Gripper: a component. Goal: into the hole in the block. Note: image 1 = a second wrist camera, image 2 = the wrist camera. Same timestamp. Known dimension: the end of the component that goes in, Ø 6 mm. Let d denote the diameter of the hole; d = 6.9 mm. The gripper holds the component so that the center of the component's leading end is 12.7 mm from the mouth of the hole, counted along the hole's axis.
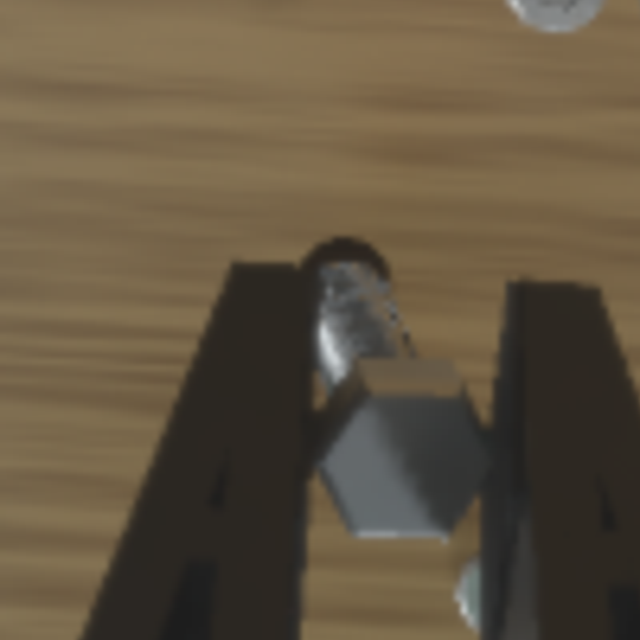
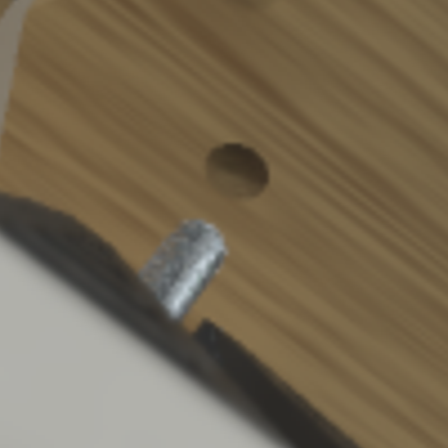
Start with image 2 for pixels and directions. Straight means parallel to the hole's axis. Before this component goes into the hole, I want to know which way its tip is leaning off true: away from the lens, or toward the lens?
Away from the lens
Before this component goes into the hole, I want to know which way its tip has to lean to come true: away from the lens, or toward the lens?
Toward the lens
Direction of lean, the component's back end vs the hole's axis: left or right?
Left
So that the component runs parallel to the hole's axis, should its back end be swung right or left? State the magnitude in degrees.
Right, 6°
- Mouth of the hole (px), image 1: (343, 285)
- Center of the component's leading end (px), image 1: (343, 303)
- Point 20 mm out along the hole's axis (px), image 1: (343, 346)
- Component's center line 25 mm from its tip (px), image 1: (399, 443)
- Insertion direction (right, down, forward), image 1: [-0.04, -0.25, 0.97]
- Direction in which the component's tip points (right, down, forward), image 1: [-0.16, -0.37, 0.92]
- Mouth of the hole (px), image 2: (236, 172)
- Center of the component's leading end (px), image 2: (198, 246)
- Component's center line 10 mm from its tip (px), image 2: (166, 287)
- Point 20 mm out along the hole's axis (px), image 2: (185, 279)
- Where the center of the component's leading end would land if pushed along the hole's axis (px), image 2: (229, 180)
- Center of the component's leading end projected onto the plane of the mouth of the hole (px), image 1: (343, 267)
